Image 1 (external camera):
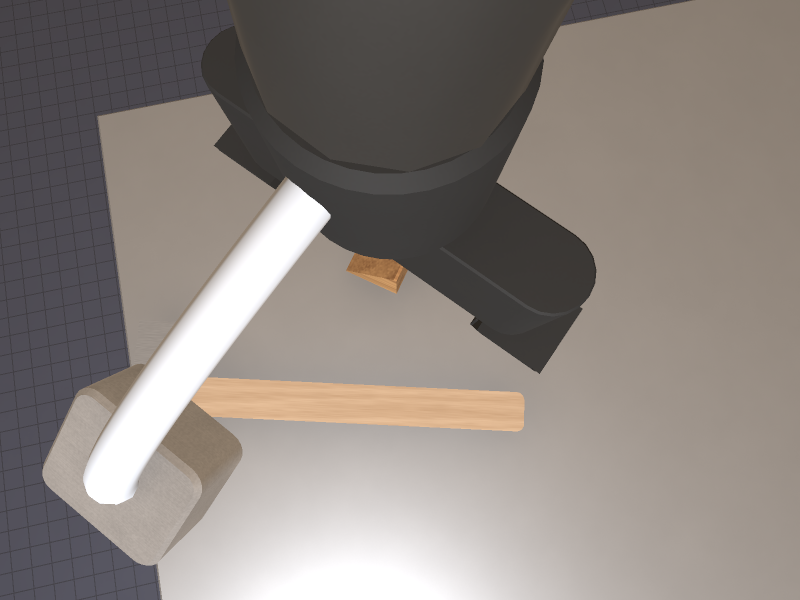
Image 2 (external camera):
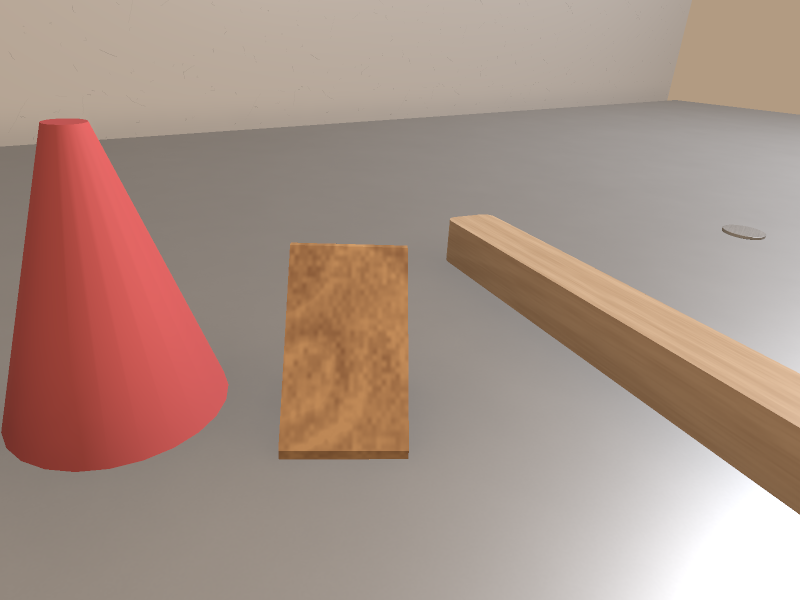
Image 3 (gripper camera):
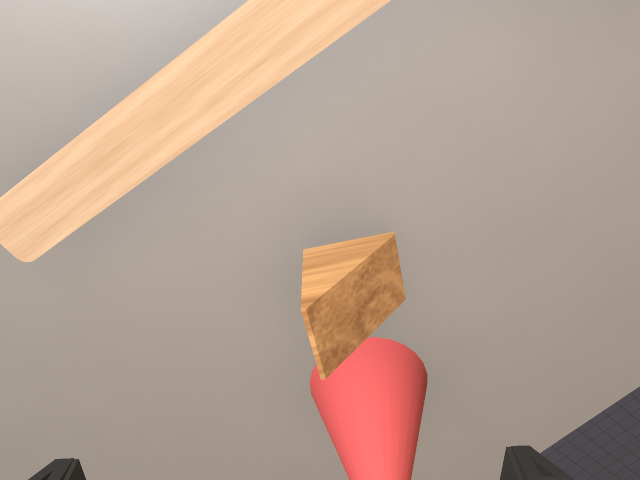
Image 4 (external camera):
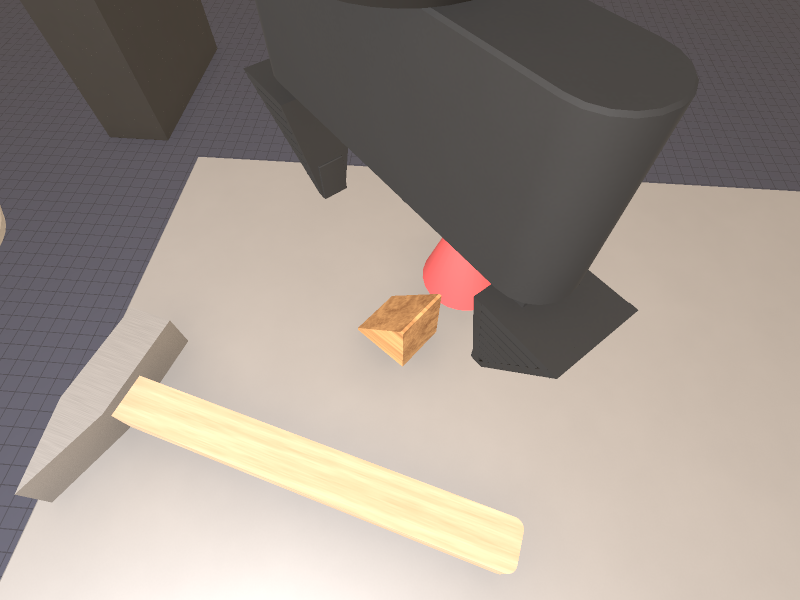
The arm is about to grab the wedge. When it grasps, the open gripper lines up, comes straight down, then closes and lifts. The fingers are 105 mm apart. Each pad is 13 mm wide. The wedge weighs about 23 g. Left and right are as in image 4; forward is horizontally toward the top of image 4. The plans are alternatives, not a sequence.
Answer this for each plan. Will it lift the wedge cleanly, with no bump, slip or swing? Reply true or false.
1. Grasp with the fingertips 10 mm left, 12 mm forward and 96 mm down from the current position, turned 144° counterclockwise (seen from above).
false
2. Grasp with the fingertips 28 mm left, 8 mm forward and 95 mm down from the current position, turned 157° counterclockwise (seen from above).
false
